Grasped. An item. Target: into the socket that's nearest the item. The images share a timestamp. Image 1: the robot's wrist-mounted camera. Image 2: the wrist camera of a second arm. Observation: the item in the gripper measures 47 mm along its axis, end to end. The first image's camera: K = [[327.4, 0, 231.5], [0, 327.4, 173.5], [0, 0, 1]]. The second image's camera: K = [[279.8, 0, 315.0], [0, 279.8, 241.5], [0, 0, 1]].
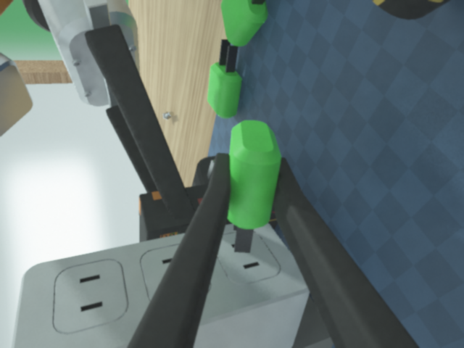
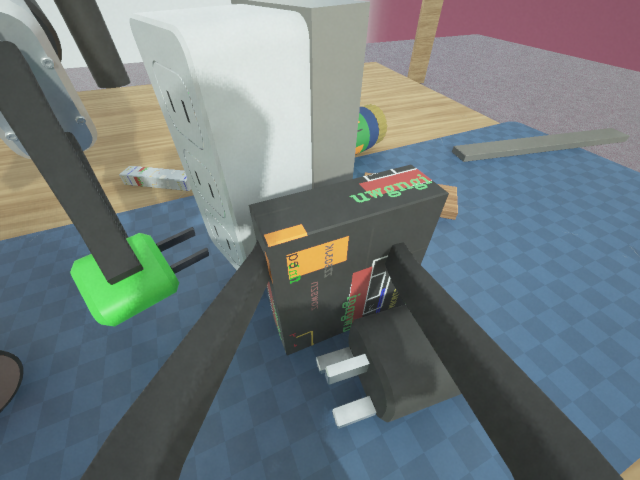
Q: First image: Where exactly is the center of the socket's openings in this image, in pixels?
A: [245, 254]
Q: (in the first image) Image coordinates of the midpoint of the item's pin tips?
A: [241, 240]
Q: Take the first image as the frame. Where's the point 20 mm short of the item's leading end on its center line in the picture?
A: [246, 201]
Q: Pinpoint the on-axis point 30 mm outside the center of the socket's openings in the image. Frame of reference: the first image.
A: [253, 197]
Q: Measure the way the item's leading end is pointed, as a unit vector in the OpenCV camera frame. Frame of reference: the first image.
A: [-0.09, 0.85, 0.51]
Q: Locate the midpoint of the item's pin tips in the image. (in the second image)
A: [201, 241]
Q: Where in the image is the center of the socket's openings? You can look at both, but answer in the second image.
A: [222, 237]
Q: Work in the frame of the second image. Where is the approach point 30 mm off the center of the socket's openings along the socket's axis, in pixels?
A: [160, 268]
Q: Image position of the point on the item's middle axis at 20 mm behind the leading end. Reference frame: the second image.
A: [158, 262]
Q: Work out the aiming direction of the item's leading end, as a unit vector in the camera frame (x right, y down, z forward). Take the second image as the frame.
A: [0.75, -0.47, 0.46]
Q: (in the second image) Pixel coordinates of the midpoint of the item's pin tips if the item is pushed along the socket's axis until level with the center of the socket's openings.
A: [219, 231]
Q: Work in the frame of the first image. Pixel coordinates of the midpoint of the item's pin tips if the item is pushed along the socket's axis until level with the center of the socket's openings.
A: [238, 257]
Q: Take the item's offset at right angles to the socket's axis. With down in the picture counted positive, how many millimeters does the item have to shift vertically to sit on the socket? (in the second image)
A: 3.0 mm
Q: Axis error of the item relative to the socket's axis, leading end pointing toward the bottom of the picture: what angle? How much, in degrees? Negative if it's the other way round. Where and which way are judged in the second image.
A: 0
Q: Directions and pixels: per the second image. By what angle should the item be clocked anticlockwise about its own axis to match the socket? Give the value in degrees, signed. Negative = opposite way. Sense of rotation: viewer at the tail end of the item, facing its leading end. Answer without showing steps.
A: 22
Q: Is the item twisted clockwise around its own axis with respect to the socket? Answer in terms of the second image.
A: yes
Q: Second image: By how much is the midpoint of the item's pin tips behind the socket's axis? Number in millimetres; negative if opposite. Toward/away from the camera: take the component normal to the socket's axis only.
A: -1.5
